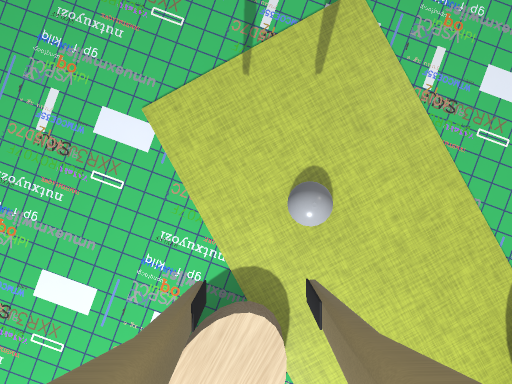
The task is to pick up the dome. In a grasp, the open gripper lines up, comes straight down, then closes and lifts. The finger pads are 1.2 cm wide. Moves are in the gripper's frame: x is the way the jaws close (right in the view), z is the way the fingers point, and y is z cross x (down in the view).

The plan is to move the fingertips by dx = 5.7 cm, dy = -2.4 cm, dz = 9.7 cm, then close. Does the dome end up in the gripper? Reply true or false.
false

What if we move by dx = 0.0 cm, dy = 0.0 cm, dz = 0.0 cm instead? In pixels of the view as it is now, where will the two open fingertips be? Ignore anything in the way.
(206, 291) and (305, 289)

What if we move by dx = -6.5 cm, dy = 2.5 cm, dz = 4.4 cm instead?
(121, 306) and (197, 305)

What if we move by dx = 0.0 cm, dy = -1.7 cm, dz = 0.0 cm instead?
(205, 257) and (305, 256)

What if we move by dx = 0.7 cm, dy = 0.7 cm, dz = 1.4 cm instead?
(223, 294) and (314, 293)

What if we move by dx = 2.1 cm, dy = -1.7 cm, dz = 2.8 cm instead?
(249, 246) and (332, 245)

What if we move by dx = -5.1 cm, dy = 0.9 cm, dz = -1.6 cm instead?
(88, 324) and (200, 322)

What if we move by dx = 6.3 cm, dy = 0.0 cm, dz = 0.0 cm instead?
(329, 289) and (428, 287)

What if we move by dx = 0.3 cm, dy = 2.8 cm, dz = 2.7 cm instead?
(219, 321) and (303, 319)
